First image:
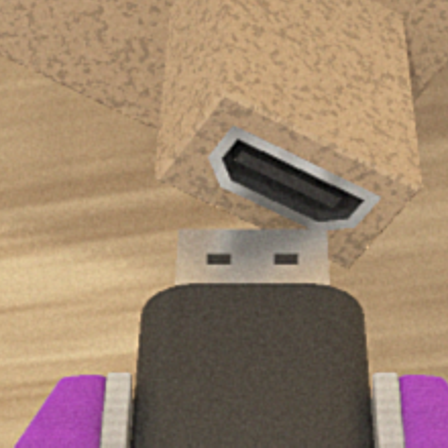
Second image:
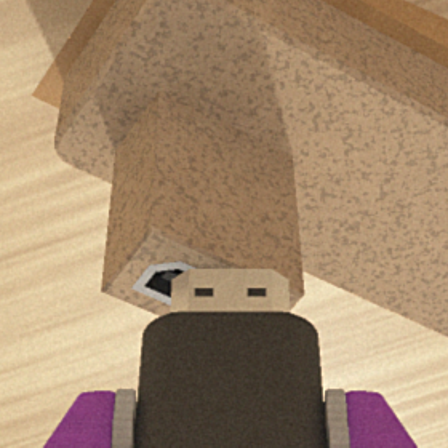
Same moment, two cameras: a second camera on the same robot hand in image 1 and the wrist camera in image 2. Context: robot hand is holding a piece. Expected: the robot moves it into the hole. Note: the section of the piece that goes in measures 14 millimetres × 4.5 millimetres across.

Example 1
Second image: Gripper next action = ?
Roll the piece 32 deg clockwise, as seen from its back end. Shift the piece 3.4 mm left and 5.1 mm farther from the camera. Then guide it straight in.
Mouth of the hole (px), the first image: [288, 185]
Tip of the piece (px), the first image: [252, 244]
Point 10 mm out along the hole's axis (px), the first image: [289, 260]
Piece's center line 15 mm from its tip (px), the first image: [252, 365]
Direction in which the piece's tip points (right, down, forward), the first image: [0.00, -0.56, 0.83]
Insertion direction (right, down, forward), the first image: [0.01, -0.55, 0.83]
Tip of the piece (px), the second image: [230, 280]
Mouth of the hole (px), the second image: [203, 295]
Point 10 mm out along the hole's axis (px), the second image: [202, 356]
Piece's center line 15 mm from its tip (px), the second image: [230, 375]
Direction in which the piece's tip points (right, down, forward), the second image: [0.00, -0.56, 0.83]
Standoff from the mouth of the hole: 2.7 mm
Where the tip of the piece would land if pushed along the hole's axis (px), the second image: [230, 265]
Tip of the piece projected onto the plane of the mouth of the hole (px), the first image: [252, 224]
